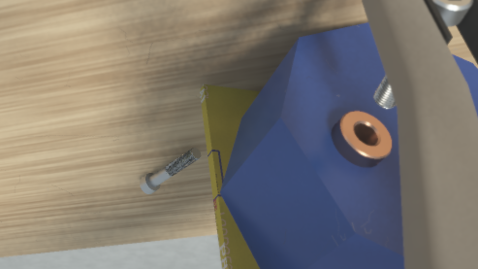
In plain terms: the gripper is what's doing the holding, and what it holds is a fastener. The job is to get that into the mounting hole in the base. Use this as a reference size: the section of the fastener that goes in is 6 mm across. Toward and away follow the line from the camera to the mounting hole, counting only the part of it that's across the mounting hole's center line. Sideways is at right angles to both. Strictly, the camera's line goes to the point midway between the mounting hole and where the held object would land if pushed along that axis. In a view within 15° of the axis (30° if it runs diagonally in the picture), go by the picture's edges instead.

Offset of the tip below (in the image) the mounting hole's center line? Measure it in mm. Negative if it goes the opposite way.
-3
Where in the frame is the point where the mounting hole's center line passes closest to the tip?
[391, 110]
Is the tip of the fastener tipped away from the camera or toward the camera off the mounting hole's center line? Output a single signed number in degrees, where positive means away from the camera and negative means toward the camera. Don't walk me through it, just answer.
10
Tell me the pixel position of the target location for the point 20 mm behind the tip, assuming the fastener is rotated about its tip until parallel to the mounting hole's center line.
[430, 54]
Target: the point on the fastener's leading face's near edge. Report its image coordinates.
[378, 106]
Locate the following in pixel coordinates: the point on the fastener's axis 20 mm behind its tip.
[413, 53]
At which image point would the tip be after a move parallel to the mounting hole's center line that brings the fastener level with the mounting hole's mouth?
[361, 123]
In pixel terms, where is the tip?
[384, 99]
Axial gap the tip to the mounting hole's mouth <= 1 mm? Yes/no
No
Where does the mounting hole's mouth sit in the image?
[367, 133]
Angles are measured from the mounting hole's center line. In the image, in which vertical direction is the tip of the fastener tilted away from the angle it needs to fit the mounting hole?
Down
